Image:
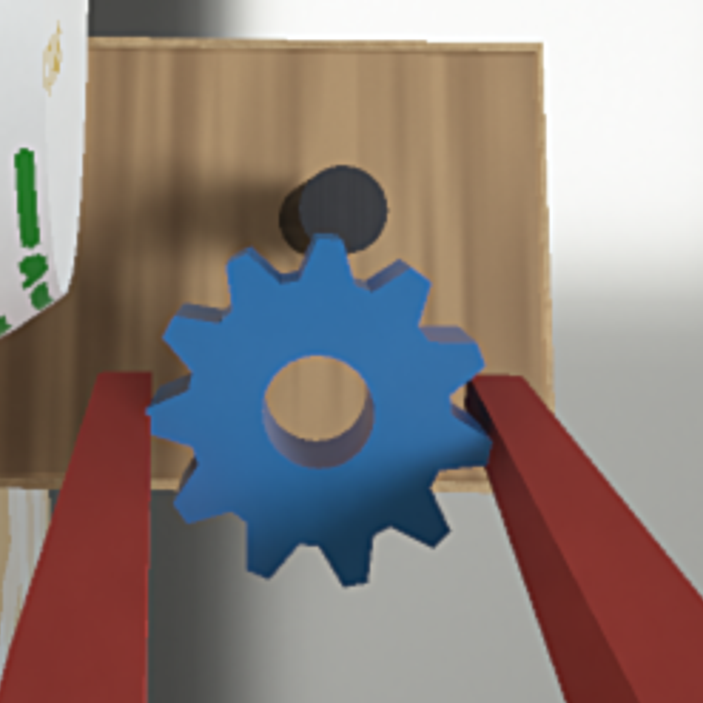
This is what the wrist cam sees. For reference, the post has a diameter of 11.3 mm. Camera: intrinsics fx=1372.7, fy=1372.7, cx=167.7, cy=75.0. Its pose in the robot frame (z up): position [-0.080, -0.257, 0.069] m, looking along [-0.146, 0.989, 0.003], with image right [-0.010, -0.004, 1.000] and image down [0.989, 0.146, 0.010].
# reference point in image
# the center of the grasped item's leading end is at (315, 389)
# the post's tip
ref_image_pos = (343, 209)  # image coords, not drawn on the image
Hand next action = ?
Swing the grasped item's tail end 5° right and 4° up in the image, pivoting on its leading end. Shift the grasped item 4 mm right and 22 mm up in the image. Then guide it straight on.

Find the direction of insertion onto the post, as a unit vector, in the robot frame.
[0.00, 1.00, 0.00]

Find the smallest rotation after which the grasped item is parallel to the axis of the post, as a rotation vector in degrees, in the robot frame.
[-5, 0, -4]

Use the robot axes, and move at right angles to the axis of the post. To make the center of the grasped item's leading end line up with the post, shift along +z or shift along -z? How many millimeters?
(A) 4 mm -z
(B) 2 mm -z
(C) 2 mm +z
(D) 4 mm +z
D

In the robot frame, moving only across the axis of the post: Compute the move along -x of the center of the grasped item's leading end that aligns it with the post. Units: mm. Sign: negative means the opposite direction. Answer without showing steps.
22
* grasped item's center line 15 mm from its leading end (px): (318, 410)
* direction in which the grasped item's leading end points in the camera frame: [0.08, 0.07, 0.99]
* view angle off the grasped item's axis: 9°
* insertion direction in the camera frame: [0.00, 0.15, 0.99]
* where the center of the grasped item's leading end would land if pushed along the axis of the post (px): (311, 386)
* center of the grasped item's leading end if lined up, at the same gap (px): (347, 207)
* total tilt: 7°
